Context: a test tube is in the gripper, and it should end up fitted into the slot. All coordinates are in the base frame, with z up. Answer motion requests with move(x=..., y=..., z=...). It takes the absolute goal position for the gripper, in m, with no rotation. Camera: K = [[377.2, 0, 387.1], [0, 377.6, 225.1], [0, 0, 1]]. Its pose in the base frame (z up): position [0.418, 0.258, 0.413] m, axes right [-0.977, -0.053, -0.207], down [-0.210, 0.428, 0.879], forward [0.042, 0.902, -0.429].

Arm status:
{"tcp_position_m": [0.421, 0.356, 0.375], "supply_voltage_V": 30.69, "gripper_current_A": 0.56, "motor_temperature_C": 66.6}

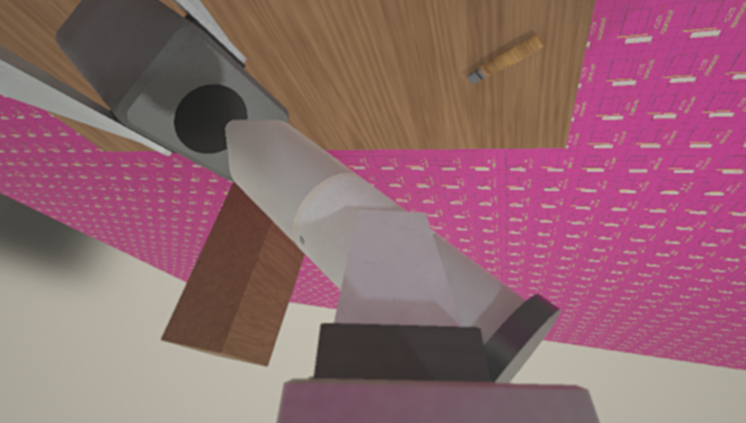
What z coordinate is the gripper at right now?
0.375 m
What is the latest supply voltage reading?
30.69 V
